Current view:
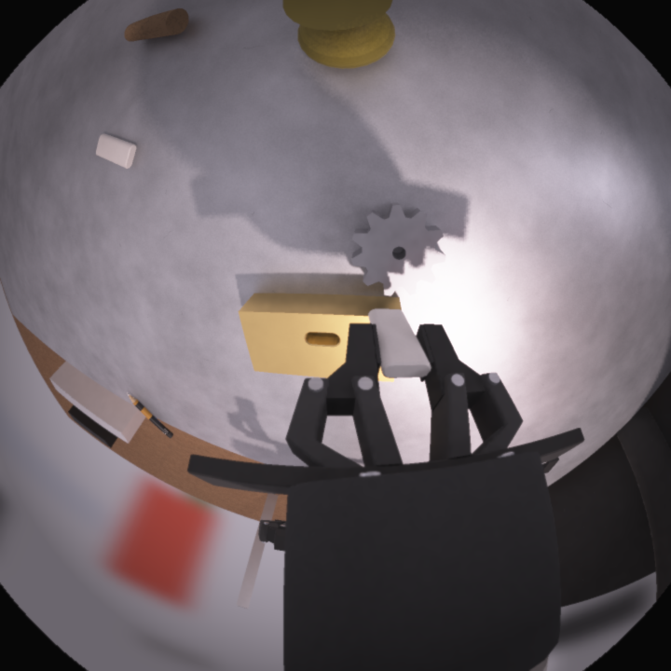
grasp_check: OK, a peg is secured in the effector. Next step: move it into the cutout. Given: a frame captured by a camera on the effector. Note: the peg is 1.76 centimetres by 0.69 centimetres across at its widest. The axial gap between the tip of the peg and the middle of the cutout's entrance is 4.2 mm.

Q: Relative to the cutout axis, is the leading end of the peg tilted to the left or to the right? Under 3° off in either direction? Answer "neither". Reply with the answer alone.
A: left

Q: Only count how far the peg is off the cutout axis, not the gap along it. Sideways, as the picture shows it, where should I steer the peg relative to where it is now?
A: Further left

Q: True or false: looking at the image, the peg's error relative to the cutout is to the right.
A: True

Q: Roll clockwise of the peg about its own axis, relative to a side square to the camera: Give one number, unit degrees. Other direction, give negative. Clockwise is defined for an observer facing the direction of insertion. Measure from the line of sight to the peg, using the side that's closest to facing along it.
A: 25

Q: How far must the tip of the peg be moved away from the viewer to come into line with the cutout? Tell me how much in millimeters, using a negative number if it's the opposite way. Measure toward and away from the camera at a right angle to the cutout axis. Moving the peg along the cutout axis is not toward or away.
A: 23

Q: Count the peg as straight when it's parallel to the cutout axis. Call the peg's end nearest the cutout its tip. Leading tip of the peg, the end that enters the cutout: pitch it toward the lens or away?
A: Toward the lens

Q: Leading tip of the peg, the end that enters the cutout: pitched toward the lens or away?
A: Away

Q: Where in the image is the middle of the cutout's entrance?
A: (322, 339)

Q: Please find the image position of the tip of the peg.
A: (386, 314)

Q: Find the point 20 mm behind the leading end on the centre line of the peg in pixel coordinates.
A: (394, 335)

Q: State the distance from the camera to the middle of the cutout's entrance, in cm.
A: 14.2 cm

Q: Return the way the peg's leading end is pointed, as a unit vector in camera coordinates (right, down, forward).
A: [0.00, -0.50, 0.86]

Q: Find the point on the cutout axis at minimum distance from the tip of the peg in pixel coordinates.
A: (320, 344)

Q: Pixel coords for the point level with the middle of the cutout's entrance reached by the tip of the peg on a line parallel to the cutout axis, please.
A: (385, 310)

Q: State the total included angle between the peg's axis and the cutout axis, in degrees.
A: 9

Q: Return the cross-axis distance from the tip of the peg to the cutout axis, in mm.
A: 38
